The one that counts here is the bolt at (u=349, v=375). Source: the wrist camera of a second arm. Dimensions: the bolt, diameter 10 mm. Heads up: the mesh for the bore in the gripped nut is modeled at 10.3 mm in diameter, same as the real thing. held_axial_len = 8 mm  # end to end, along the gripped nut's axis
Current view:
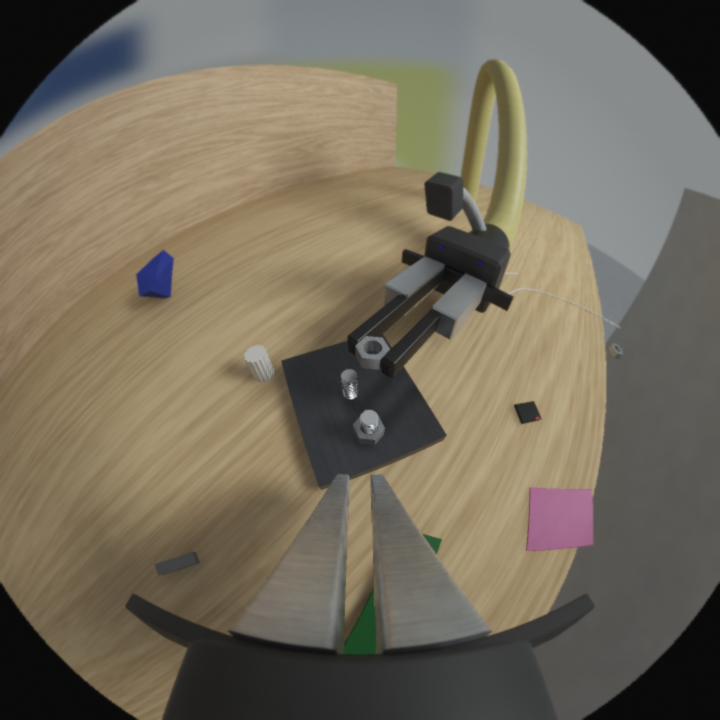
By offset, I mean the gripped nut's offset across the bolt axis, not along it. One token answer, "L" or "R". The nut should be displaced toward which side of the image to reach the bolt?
L
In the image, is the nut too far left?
No
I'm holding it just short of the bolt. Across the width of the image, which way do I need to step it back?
To the left.
